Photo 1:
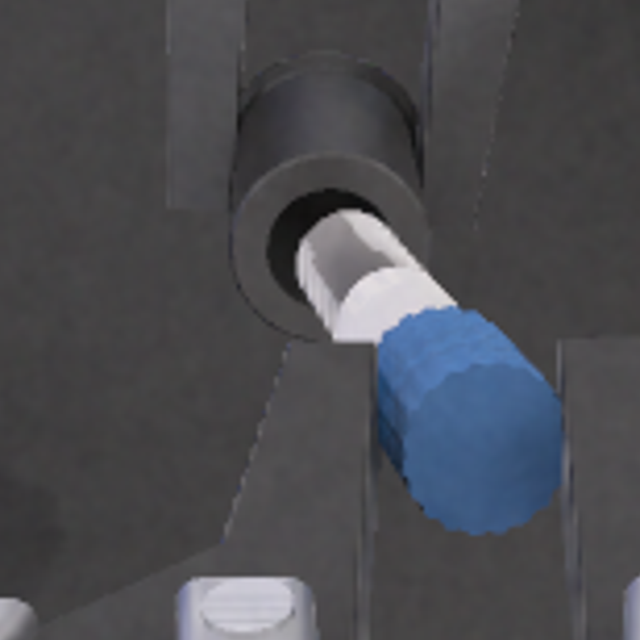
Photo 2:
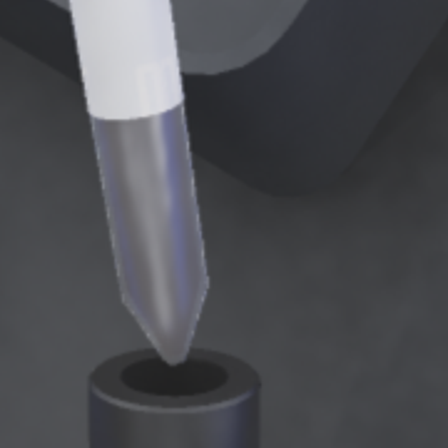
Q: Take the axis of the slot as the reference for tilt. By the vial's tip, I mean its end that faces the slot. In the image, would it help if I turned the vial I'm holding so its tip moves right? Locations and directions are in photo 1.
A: Yes

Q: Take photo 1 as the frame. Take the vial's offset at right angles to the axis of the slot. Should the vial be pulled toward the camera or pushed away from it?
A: pushed

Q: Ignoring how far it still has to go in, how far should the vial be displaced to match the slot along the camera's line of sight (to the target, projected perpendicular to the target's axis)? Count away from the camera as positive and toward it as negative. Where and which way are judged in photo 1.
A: +2 mm

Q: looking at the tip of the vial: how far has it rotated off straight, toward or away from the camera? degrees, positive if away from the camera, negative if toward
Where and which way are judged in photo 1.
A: +6°

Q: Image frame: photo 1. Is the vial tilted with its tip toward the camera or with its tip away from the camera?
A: It's tilted 6° with its tip away from the camera.
